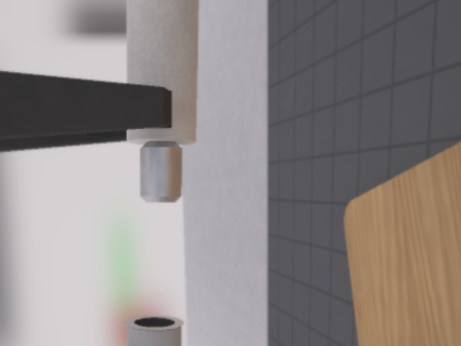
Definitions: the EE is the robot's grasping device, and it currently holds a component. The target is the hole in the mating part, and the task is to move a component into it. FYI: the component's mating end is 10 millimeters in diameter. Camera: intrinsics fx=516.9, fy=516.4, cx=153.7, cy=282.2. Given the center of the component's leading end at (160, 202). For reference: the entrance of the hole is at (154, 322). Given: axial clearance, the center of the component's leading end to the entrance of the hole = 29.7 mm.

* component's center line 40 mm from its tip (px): (162, 23)
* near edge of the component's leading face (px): (160, 202)
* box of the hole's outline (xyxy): [133, 317, 175, 327]
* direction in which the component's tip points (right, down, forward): [-0.01, 0.99, 0.17]
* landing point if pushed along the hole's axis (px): (159, 322)
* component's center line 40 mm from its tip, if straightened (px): (162, 23)

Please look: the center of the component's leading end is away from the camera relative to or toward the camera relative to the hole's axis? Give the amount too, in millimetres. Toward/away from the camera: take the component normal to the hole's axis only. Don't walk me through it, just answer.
toward, 0.5 mm

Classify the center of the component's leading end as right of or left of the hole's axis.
right

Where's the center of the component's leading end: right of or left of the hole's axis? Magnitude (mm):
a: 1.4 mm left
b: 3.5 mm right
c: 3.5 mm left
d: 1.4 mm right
d

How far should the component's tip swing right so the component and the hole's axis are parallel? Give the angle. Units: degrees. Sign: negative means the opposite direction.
0

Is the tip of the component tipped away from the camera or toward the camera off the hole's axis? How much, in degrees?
0 degrees
